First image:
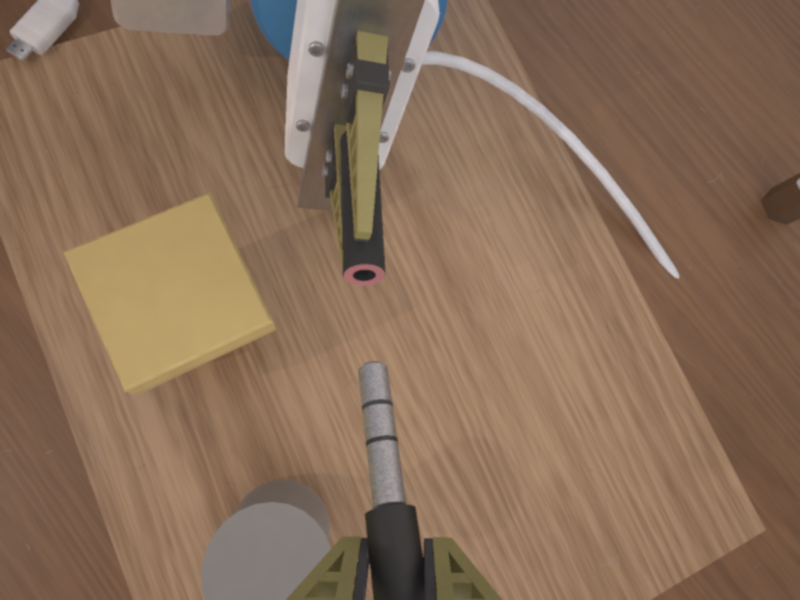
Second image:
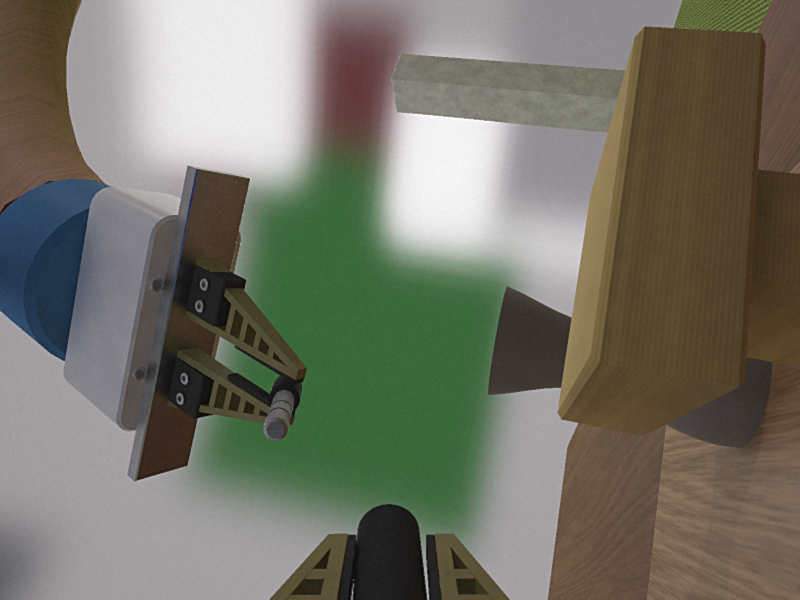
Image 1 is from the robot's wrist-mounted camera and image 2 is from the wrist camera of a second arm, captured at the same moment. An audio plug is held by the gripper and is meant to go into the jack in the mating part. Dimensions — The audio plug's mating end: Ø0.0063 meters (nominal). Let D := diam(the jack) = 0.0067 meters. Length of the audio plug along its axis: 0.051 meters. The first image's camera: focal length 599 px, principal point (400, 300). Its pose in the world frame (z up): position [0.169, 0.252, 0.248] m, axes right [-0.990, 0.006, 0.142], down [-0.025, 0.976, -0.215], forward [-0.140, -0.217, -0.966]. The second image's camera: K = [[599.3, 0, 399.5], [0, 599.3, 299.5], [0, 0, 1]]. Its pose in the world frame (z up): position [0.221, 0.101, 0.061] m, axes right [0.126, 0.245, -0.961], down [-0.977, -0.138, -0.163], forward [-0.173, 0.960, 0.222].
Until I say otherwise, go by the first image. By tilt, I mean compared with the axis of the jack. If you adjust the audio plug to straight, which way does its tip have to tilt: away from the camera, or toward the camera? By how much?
Toward the camera, 4 degrees

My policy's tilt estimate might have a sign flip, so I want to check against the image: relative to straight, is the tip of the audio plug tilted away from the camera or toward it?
The tip is tilted away from the camera.

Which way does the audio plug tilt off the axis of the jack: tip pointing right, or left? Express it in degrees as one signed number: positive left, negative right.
4

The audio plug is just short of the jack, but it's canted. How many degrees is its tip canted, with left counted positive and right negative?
+4°

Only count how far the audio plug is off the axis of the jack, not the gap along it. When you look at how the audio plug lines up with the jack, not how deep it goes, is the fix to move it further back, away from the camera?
Yes

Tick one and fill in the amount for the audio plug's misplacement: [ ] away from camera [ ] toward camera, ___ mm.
Toward camera, 30 mm

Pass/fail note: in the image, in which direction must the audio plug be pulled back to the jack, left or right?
Left

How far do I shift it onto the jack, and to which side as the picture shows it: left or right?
1 mm to the left

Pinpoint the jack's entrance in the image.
(364, 275)

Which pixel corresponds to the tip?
(372, 365)

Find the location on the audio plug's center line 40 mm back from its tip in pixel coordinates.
(397, 569)

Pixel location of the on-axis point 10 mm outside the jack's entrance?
(365, 306)

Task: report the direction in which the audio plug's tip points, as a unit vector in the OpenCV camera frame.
[-0.14, -0.84, 0.52]

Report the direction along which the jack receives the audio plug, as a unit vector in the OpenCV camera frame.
[-0.06, -0.88, 0.47]

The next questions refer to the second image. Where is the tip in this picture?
(275, 430)

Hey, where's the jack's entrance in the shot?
(388, 531)

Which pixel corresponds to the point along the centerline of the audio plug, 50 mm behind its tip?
(288, 383)

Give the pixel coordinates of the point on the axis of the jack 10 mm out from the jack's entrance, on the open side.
(387, 506)

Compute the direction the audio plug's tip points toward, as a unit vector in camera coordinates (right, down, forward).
[0.11, 0.11, -0.99]

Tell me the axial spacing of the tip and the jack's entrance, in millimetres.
40 mm

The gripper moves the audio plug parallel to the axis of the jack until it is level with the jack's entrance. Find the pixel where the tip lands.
(239, 506)

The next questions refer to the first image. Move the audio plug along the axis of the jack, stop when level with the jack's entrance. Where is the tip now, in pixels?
(365, 213)

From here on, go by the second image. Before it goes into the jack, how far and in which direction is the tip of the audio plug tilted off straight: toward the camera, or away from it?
4° toward the camera

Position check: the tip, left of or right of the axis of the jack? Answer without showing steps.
Left

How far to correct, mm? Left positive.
-30 mm
